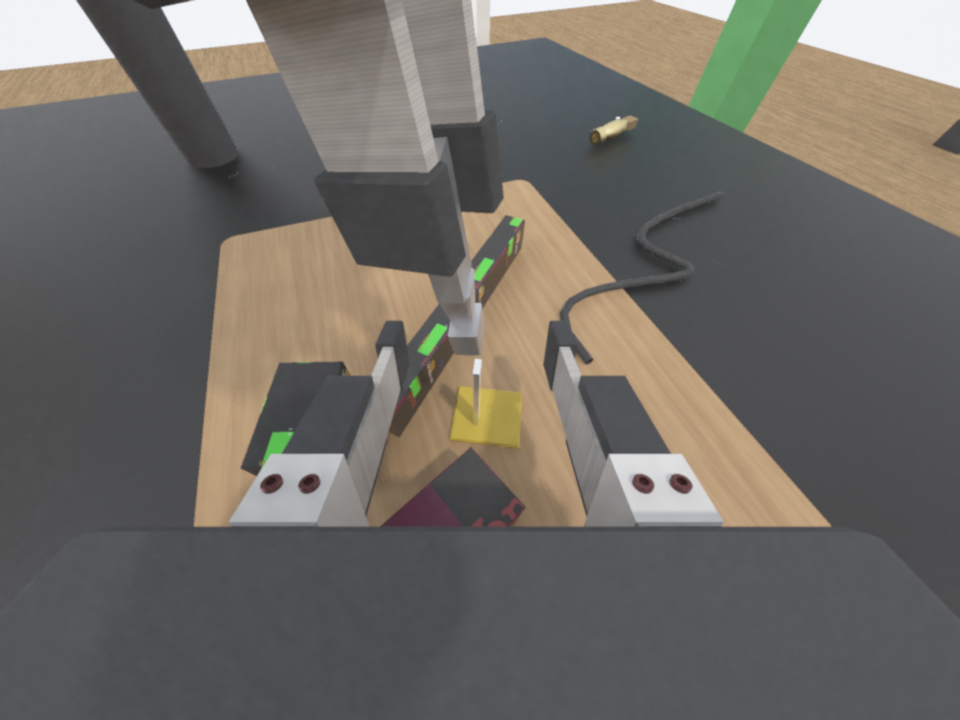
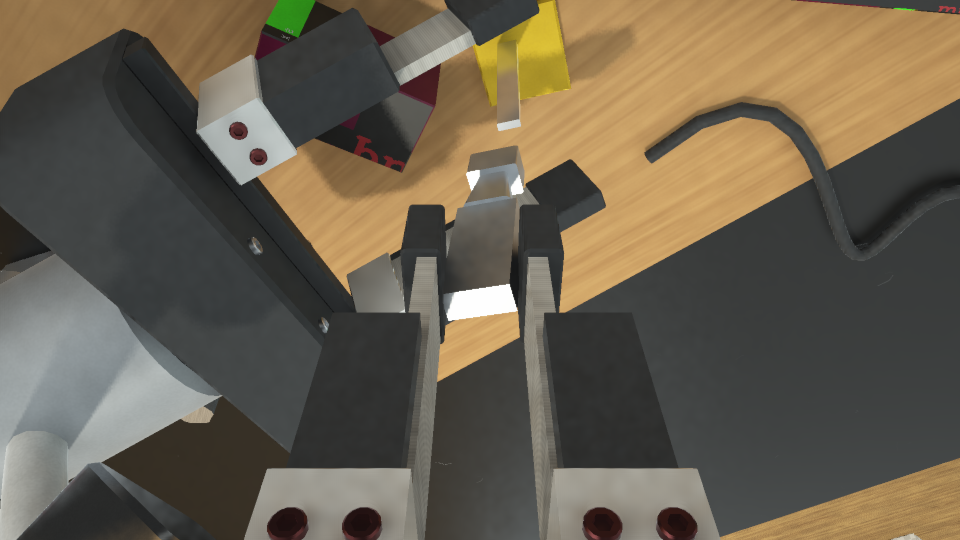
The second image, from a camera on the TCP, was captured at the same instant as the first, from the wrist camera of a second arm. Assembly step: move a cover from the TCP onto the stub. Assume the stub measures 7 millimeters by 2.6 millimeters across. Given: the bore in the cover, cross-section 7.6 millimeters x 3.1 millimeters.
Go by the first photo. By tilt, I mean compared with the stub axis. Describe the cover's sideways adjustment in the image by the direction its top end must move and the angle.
Right, 8°
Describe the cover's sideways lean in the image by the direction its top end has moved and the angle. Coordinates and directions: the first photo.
Left, 8°
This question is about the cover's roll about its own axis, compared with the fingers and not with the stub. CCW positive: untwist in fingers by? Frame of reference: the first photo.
-15°
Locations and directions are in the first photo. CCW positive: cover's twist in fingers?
+15°
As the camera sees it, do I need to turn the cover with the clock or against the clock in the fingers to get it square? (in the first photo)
with
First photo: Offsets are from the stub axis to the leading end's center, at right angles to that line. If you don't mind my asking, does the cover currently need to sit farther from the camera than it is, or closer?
farther
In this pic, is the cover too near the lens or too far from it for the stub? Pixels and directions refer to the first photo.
Too near
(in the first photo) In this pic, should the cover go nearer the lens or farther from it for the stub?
Farther
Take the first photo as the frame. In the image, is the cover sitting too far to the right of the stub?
No
